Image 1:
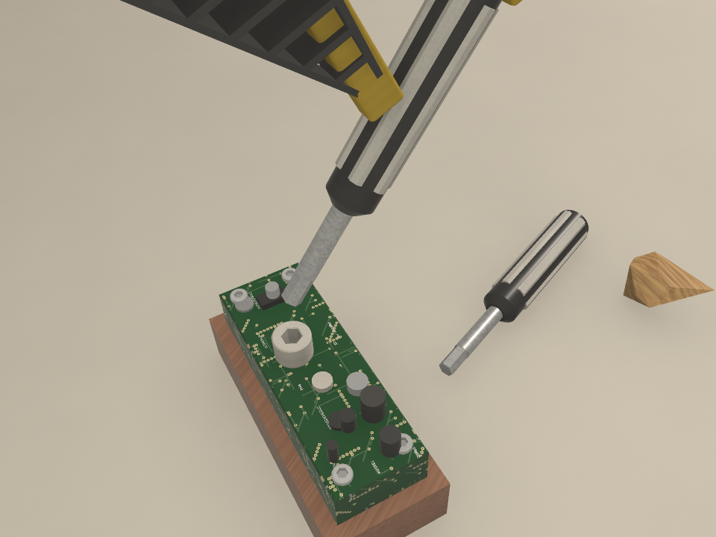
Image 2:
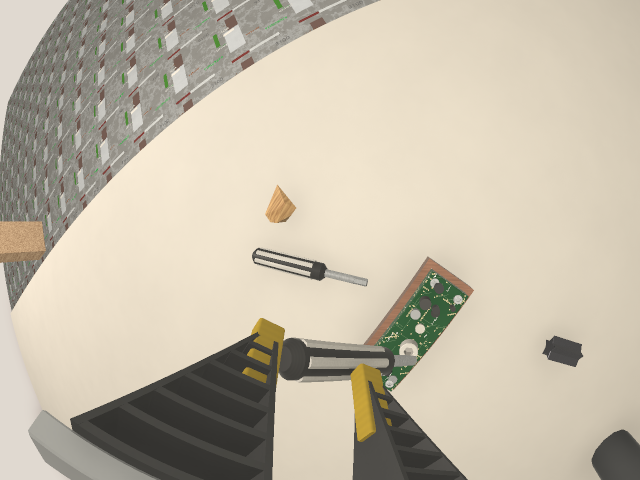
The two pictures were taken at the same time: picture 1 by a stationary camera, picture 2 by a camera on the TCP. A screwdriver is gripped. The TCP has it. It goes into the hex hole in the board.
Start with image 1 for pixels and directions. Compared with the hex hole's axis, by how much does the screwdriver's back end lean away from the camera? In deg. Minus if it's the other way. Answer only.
8

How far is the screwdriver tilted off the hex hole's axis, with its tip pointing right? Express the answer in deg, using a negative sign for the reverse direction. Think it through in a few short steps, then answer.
Tip at [290, 300]
50 mm back along its center line: [375, 154]
If it were straight, that would be at [267, 158]
The difference has a component of 110.6 px right
At about 4.14 px/mm, that's 110.6 / 4.14 = 26.7 mm
Its back end leans asin(26.7 / 50) = 32° that way, so its tip points left
Answer: -32

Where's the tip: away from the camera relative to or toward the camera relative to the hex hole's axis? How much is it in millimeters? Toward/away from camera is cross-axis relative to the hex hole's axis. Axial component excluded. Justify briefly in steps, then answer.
Image 1: tip at [290, 300], hex hole at [291, 335]
Image 2: tip at [412, 360], hex hole at [408, 352]
Let g be the gap along the axis, d the offset away from image 1's camera, and s the offset to the right in image 1
s ≈ 1.5 mm
In image 1 it looks 9.9 mm out along the axis: 0.63 g + 0.78 d = 9.9
In image 2 it looks 2.6 mm across the axis (right is positive): -0.8 d - 0.6 s = 2.6
Solving: g = 21.1 mm, d = -4.4 mm
Answer: Toward, 4.4 mm
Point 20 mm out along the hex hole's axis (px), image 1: [283, 292]
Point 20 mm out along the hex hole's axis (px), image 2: [408, 365]
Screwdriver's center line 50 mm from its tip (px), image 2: [366, 361]
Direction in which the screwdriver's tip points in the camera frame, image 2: [0.66, 0.31, 0.68]
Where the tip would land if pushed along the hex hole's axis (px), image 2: [413, 346]
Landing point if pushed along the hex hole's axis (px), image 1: [298, 345]

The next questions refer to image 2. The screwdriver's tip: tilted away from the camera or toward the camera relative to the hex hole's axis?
Away

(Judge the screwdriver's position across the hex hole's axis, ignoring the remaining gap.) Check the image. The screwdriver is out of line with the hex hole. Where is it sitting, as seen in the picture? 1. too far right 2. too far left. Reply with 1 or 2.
1

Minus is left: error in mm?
2.7 mm
